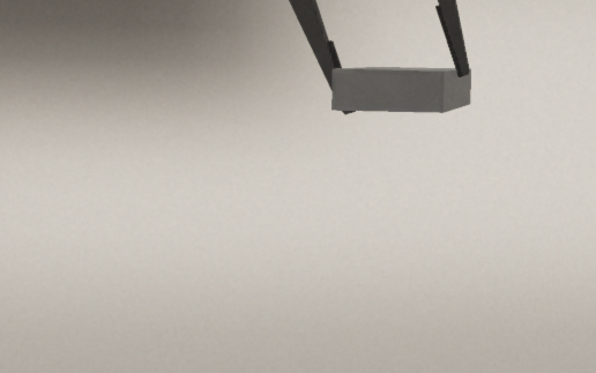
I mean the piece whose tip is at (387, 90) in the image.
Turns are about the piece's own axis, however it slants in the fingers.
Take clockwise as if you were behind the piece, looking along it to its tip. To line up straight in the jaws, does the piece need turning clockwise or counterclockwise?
Clockwise
